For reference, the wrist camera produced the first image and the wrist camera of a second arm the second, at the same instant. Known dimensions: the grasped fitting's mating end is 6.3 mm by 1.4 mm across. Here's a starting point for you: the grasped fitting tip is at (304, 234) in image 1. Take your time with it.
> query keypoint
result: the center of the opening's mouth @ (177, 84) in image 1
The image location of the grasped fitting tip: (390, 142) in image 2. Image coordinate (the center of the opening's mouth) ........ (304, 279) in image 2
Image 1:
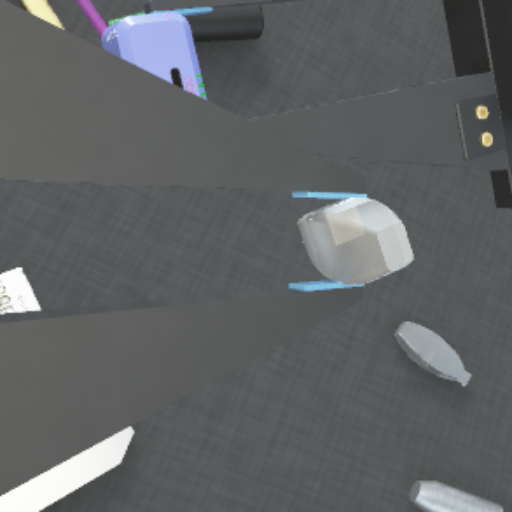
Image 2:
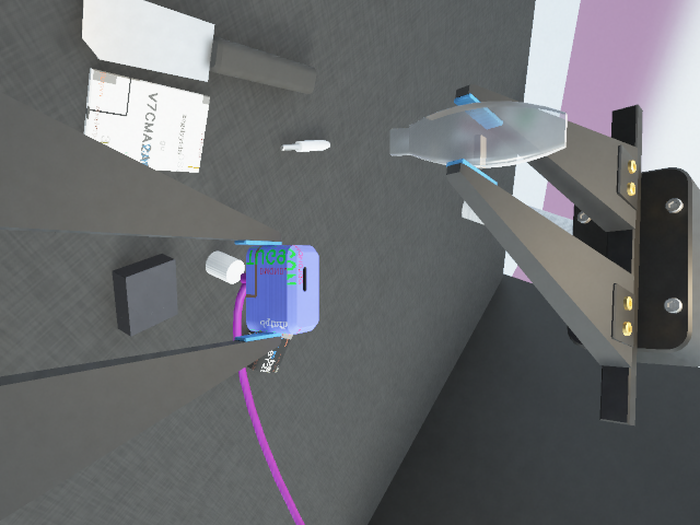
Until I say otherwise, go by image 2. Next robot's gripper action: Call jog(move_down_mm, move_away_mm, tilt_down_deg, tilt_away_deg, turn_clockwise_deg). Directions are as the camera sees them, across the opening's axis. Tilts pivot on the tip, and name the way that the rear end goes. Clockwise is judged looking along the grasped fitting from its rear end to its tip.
jog(33.6, 4.9, -3, -2, 6)
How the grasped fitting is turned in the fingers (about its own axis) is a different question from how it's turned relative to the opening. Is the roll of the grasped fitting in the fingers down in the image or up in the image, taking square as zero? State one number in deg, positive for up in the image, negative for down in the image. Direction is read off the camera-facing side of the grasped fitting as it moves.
-21
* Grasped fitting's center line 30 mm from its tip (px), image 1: (372, 243)
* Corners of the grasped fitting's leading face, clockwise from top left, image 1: (296, 220), (302, 217), (312, 247), (306, 250)
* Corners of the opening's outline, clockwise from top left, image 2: (303, 267), (306, 267), (306, 290), (303, 291)
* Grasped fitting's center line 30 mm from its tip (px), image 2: (524, 133)
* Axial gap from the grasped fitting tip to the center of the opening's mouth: 29.7 mm
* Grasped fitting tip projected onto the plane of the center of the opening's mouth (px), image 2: (287, 155)
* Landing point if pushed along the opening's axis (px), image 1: (249, 223)
